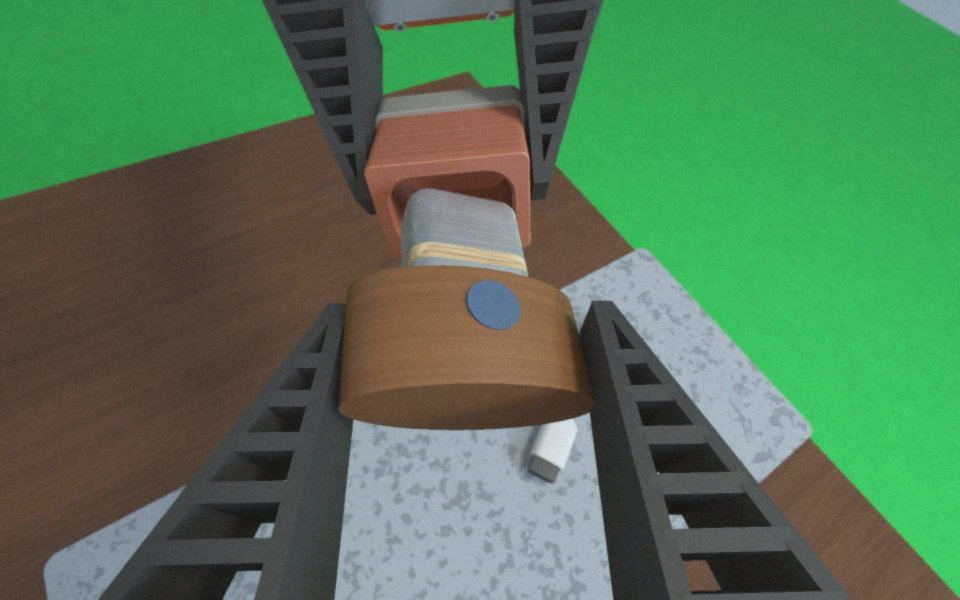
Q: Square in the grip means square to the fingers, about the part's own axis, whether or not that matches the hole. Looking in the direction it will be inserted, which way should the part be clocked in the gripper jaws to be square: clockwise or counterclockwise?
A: Counterclockwise
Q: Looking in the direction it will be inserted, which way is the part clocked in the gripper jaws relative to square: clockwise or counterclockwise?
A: Clockwise
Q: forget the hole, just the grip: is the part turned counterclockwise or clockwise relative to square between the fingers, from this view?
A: clockwise
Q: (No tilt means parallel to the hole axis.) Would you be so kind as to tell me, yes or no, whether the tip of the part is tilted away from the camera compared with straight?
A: No
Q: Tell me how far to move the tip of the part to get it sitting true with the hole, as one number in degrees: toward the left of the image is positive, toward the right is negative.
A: -5°
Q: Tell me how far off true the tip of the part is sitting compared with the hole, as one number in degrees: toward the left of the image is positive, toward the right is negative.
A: 5°
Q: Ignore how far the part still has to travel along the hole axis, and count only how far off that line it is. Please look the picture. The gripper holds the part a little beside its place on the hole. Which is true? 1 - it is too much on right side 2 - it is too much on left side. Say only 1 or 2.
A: 1
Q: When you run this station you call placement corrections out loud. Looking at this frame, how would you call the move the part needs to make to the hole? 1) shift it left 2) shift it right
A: 1
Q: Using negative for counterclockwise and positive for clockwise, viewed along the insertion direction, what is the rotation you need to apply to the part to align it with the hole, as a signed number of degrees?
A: -25°
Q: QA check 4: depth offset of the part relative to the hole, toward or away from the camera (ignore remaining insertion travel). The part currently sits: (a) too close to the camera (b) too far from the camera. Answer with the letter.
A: a
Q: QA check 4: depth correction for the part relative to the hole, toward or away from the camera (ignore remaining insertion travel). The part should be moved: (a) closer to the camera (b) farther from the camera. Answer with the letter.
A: b
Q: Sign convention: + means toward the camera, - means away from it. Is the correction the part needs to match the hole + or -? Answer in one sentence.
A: The correction is -.
